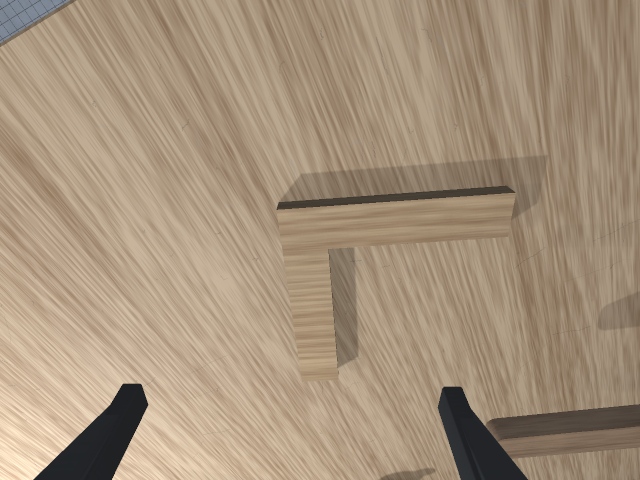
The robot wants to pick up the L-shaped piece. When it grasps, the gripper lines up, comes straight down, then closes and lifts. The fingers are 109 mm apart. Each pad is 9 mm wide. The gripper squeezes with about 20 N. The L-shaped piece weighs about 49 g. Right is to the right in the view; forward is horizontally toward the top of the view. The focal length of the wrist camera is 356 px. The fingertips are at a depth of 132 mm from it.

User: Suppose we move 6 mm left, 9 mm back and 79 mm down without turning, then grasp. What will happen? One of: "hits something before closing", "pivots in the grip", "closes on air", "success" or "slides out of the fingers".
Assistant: closes on air

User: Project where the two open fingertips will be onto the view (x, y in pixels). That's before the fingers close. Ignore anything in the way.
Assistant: (199, 289) and (387, 290)

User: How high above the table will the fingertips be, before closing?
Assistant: 31 mm
